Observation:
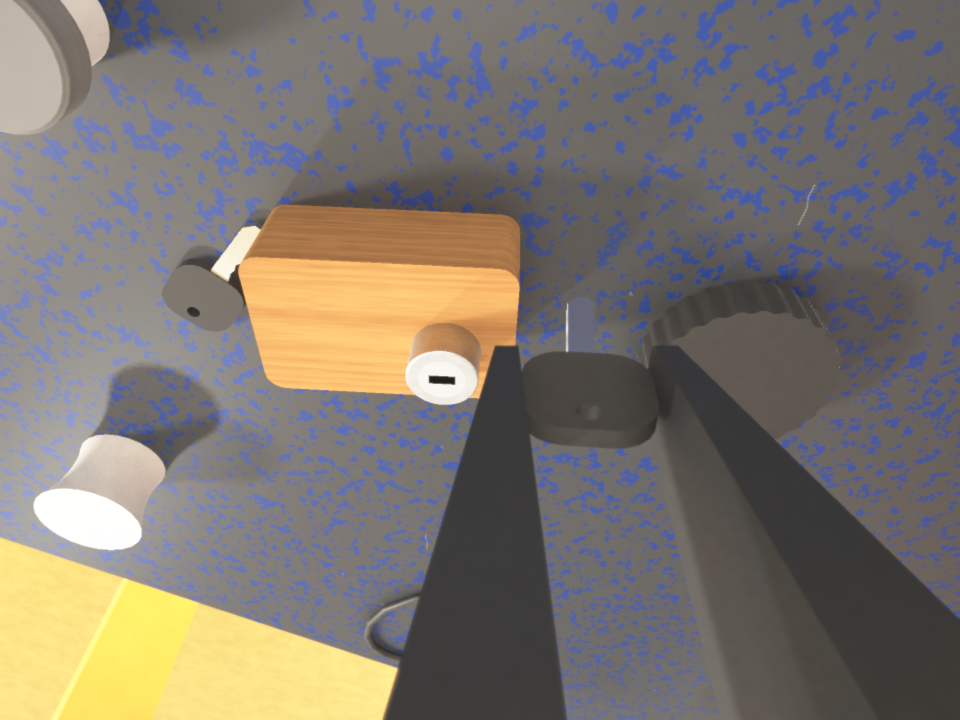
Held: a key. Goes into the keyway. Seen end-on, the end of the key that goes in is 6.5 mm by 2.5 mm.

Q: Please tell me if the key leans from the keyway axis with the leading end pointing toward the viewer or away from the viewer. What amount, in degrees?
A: Away, 8.6 deg
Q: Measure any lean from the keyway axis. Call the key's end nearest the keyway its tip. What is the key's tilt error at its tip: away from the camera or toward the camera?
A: The tip is off by 8.6° away from the camera.
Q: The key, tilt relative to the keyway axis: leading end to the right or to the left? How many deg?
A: Right, 3.3 deg
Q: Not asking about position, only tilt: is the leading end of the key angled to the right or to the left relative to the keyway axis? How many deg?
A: Right, 3.3 deg
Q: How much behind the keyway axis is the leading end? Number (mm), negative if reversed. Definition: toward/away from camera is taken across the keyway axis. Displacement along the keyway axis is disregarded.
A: -33.9
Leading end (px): (582, 302)
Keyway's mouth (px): (441, 379)
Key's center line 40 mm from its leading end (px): (587, 418)
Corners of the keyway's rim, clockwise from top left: (428, 375), (455, 376), (455, 384), (428, 383)
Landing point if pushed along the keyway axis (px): (579, 273)
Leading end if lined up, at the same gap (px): (437, 409)
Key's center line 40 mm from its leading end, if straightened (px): (598, 447)
